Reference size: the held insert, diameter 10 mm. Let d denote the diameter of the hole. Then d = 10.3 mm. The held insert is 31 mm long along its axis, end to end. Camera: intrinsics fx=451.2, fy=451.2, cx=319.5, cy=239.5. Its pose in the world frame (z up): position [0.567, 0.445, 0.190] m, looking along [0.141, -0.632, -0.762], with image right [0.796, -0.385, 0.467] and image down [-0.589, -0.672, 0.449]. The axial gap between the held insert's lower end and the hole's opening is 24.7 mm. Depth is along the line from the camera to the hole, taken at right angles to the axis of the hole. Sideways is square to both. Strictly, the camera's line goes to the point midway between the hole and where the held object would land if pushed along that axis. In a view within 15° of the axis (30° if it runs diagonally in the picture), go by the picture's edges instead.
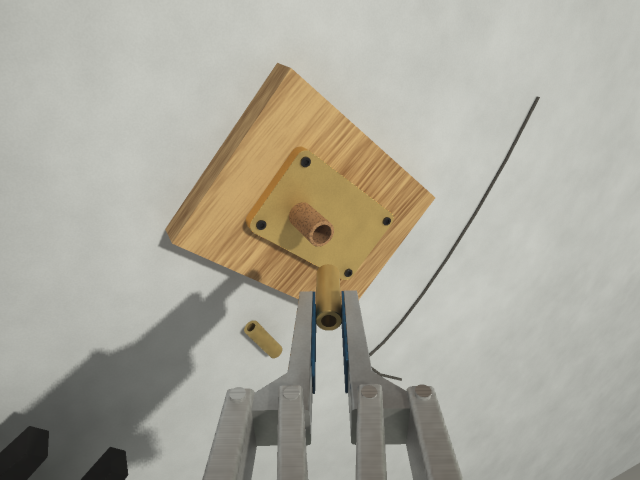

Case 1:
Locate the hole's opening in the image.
(322, 234)

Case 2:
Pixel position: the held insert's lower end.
(327, 273)

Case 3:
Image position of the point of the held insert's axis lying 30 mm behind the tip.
(328, 319)

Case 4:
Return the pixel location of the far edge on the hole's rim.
(327, 240)

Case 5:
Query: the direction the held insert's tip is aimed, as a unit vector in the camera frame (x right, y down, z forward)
[0.00, -0.50, 0.86]

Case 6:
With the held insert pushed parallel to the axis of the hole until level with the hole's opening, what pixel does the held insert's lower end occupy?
(303, 247)

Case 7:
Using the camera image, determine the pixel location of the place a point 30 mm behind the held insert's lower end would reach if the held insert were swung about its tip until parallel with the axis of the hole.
(365, 313)

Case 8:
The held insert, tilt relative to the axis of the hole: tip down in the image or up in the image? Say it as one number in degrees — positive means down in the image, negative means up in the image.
-22

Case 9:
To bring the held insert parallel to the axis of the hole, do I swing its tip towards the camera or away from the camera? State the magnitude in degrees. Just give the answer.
towards, 18°

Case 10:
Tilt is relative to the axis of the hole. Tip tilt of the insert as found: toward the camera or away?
As found, the tip is tilted 18° away from the camera.

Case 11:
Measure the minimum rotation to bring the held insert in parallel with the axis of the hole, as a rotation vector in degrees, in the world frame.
[13, 25, 0]

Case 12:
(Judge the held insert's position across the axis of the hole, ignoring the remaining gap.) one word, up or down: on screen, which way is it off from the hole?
down

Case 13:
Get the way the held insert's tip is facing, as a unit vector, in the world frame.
[0.42, -0.21, -0.88]

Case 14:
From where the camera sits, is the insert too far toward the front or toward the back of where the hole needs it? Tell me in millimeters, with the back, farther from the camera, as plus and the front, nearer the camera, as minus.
-2.7 mm

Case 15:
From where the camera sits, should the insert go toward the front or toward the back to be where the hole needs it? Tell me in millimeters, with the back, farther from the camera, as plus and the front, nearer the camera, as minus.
+2.7 mm
